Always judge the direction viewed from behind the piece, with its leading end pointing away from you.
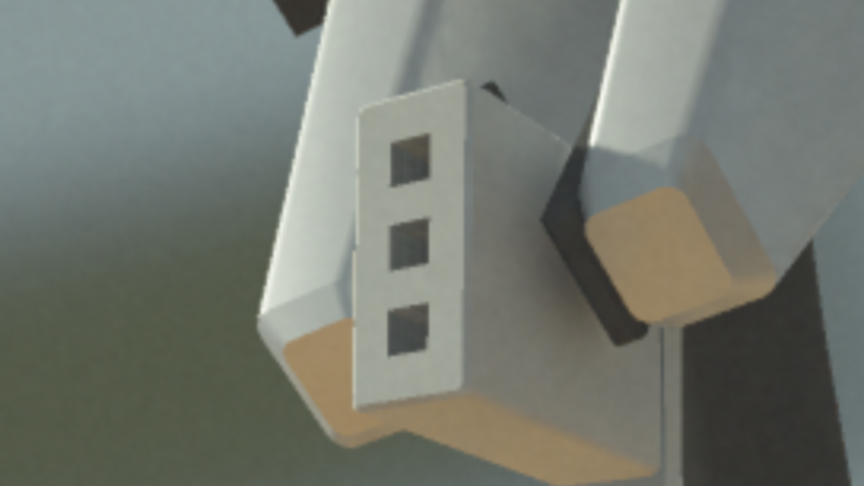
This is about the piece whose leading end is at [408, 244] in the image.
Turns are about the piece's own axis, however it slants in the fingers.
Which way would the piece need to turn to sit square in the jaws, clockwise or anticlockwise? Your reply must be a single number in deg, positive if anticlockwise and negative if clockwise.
-11

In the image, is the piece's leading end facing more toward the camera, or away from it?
Toward
